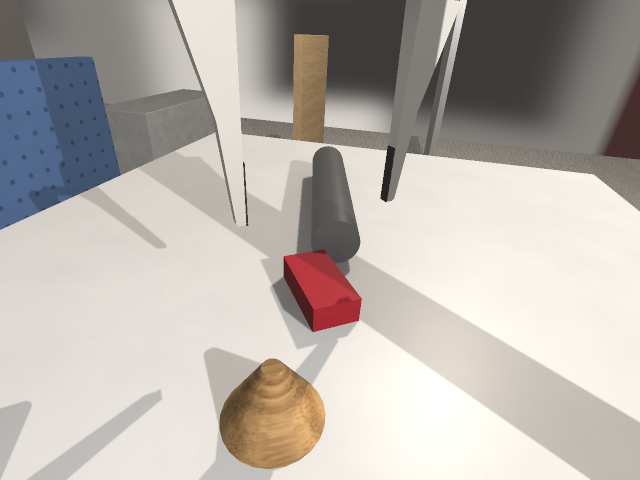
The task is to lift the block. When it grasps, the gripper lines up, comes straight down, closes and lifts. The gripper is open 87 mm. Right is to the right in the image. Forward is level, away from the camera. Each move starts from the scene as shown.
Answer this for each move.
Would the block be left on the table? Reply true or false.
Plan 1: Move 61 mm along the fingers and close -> false
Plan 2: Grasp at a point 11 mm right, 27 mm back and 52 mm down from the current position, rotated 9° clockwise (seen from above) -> true
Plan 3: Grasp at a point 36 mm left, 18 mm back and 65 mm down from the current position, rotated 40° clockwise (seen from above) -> true
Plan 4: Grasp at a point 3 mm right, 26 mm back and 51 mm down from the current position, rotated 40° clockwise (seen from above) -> true
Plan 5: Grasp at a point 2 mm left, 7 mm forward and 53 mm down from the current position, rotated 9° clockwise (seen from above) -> false
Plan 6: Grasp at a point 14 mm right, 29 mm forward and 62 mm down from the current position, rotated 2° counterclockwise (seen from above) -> false
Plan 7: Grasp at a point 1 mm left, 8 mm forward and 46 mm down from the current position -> true
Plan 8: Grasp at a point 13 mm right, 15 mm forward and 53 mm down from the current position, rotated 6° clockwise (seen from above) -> false
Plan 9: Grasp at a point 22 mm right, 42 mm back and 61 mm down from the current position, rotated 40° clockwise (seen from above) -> true
